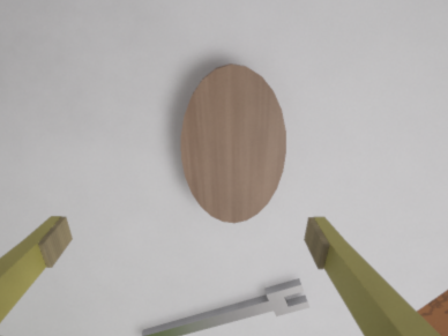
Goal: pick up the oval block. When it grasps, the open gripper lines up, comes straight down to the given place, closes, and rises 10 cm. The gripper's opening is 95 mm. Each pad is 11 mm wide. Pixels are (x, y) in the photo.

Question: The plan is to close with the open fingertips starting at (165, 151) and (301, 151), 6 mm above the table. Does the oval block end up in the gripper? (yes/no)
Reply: yes
